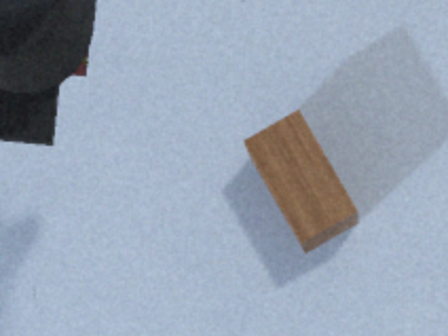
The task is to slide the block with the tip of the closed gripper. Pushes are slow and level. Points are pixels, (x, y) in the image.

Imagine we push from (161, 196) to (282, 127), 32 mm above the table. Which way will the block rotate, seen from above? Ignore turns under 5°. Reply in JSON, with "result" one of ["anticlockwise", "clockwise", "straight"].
{"result": "clockwise"}

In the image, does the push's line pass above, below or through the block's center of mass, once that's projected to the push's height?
Above it

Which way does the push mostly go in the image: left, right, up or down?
right
